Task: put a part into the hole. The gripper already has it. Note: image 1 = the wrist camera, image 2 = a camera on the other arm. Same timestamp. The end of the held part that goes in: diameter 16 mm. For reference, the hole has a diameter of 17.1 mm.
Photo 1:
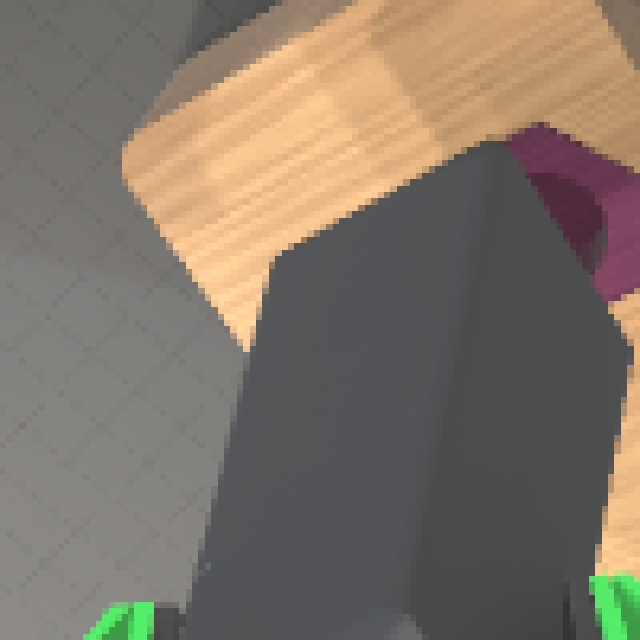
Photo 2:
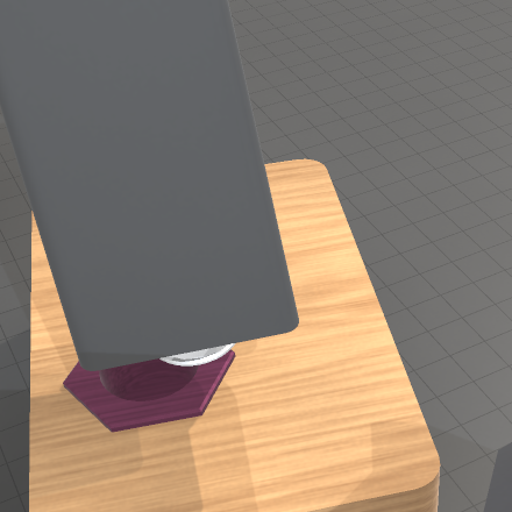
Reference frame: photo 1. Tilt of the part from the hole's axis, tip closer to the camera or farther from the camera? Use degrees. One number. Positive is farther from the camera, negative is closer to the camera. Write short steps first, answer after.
Tip at [458, 272]
50 mm back along its center line: [416, 469]
If it were straight, that would be at [412, 489]
The difference has a component of 19.9 px closer to the camera
At about 8.62 px/mm, that's 19.9 / 8.62 = 2.3 mm
Its back end leans asin(2.3 / 50) = 3° that way, so its tip points farther from the camera
=> +3
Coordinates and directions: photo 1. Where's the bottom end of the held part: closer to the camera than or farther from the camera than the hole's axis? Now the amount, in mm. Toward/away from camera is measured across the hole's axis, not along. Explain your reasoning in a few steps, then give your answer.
Photo 1: tip at [458, 272], hole at [539, 235]
Photo 2: tip at [195, 334], hole at [149, 365]
Let g be the gap along the axis, d the offset away from photo 1's camera, and s the offset to the right in photo 1
s ≈ -9.1 mm
In photo 1 it looks 5.7 mm out along the axis: 0.41 g + 0.91 d + 0.04 s = 5.7
In photo 2 it looks 3.3 mm out along the axis: 0.74 g + 0.47 d + 0.48 s = 3.3
Solving: g = 8.6 mm, d = 2.8 mm
=> farther, 2.8 mm
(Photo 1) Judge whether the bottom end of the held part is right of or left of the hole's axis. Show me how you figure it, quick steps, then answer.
Tip at [458, 272], hole at [539, 235]
Gap along the axis ≈ 8.4 mm
Pushed straight in, it lands at [464, 244]
Its miss has a component of 72.4 px left
Scale that way ≈ 7.98 px/mm
Offset = 72.4 / 7.98 = 9.1 mm
=> left
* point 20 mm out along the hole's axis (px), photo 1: [530, 306]
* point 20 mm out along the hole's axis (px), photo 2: [124, 274]
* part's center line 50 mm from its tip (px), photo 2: [118, 44]
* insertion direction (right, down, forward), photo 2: [0.01, 0.68, 0.74]
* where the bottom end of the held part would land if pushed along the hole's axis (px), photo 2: [202, 370]
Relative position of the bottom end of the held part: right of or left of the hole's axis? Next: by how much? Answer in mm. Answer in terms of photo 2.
right, 8.6 mm
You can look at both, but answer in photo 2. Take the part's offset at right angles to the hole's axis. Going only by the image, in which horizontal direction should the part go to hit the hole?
Leftward
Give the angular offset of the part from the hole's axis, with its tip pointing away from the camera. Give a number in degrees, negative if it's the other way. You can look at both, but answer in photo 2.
+2
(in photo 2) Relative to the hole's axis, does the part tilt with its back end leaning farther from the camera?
no
